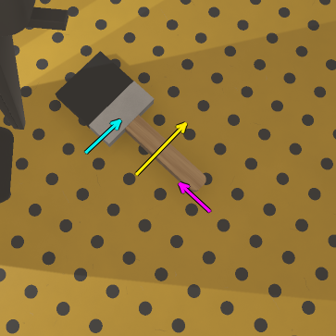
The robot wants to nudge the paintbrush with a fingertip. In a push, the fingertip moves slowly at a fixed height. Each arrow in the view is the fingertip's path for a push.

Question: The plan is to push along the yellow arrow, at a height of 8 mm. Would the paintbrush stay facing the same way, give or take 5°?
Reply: No
